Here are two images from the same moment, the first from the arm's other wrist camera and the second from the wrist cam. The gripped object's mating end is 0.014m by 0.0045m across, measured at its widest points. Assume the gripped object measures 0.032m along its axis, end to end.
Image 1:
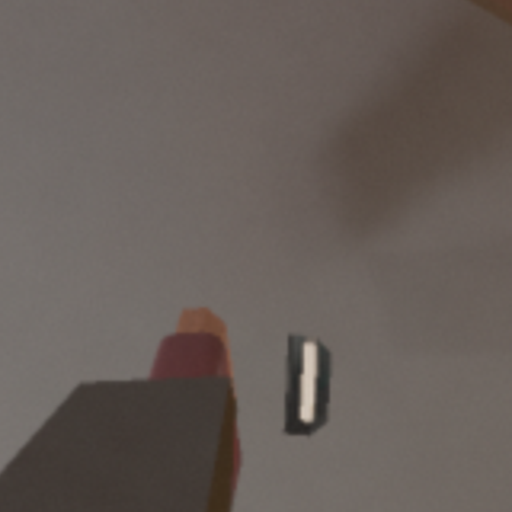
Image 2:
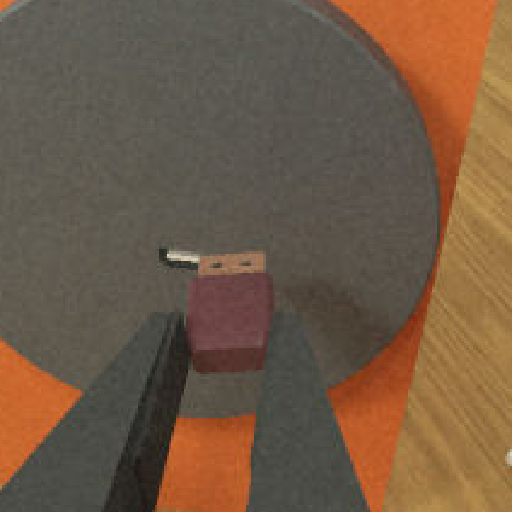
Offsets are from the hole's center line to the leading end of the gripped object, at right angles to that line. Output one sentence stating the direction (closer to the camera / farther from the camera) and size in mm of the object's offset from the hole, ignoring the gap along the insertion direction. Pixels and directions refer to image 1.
The object is 9.7 mm closer to the camera.
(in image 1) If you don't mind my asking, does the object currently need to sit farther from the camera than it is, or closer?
farther
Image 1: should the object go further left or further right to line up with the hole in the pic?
further right
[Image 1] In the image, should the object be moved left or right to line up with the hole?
Right
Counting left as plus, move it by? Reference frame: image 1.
-11.4 mm
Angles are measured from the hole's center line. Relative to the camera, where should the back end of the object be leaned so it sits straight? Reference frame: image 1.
Away from the camera
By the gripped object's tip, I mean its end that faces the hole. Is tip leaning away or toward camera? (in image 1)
away
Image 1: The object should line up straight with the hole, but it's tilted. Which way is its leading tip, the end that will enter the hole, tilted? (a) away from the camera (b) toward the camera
a
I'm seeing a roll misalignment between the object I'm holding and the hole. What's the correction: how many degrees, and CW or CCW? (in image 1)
9° CW
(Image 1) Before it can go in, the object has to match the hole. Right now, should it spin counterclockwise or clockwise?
clockwise
